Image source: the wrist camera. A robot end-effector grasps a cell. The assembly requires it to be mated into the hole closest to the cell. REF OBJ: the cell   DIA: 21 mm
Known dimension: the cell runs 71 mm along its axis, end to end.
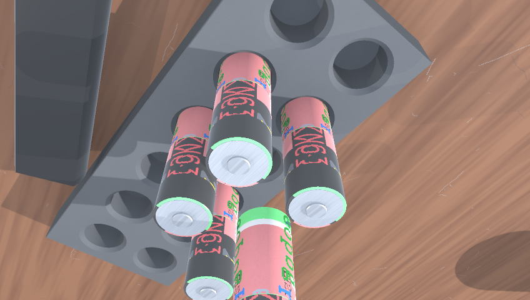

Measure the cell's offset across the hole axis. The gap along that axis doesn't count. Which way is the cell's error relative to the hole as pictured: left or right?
Right
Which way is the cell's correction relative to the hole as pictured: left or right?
Left
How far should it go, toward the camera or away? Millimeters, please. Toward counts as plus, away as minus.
-5.8 mm
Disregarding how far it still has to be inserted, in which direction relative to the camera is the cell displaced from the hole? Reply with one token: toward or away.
toward
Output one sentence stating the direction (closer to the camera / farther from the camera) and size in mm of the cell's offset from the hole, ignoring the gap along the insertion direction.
The cell is 5.8 mm closer to the camera.
